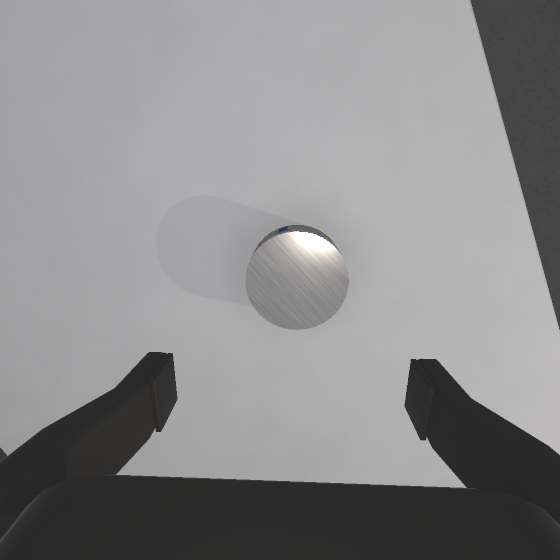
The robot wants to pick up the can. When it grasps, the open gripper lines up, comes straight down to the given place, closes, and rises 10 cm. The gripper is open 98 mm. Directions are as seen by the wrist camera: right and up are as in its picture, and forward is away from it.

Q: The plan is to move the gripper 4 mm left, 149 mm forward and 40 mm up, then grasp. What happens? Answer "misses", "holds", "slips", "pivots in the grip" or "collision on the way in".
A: collision on the way in
